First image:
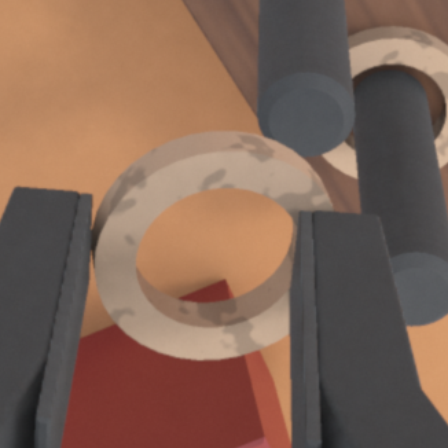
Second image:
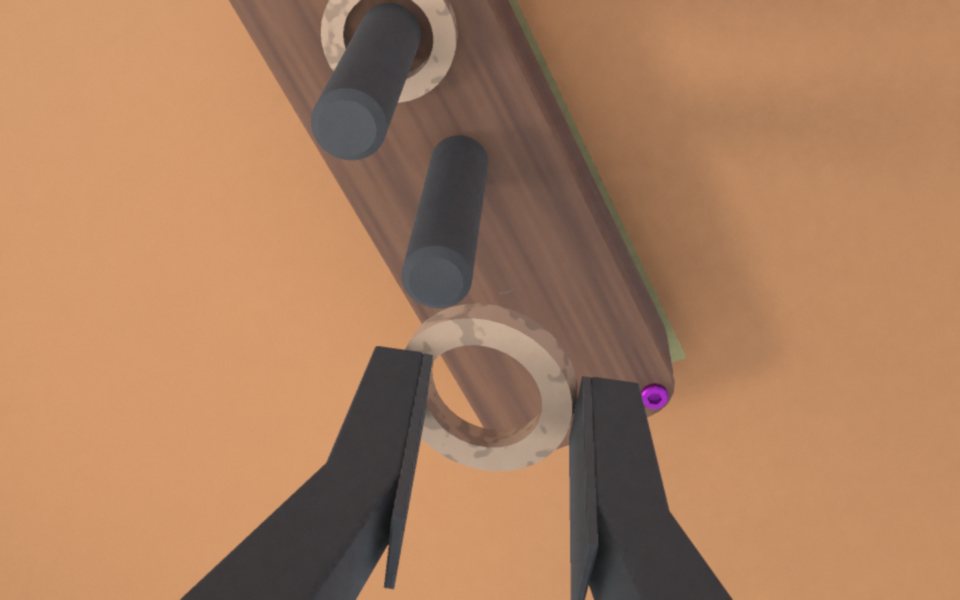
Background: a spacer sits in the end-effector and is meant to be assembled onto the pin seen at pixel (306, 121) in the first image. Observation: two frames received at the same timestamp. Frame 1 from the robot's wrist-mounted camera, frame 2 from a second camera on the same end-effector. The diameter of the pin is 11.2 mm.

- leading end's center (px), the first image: [212, 235]
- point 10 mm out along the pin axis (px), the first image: [307, 167]
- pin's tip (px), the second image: [435, 281]
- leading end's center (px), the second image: [489, 380]
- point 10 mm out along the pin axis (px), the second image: [429, 314]
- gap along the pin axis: 24.9 mm
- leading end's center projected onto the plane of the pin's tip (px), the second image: [498, 291]
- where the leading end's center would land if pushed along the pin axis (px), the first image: [219, 112]

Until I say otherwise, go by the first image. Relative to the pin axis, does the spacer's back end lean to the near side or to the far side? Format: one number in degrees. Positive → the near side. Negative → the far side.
1

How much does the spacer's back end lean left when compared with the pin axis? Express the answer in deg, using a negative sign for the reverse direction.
-11

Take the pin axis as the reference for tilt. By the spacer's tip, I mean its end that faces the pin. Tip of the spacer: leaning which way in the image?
Left

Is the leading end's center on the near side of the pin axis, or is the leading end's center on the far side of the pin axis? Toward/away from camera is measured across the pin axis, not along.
near side

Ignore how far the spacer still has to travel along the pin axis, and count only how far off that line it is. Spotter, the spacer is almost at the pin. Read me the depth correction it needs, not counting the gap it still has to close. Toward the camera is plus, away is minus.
-1.0 mm
